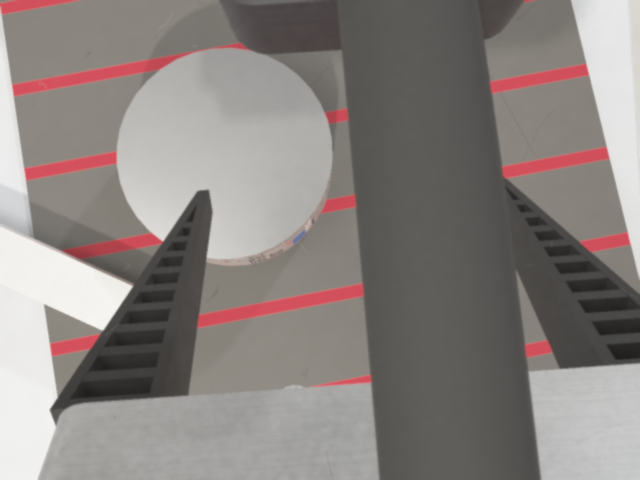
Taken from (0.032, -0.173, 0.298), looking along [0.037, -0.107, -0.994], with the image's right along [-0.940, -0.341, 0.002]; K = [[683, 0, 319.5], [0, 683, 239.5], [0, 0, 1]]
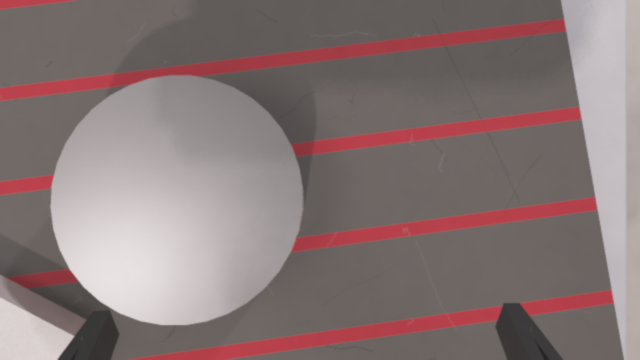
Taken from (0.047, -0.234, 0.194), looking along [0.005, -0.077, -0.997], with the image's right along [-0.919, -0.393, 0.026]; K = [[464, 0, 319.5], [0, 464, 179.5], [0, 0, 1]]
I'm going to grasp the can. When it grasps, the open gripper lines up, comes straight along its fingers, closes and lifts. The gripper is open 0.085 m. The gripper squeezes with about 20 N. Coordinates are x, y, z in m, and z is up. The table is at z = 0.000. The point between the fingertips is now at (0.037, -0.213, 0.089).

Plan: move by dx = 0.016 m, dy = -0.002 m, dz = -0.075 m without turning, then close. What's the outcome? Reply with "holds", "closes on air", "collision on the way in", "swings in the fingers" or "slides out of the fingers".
collision on the way in

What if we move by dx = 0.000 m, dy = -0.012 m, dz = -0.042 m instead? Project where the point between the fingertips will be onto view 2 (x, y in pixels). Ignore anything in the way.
(324, 251)
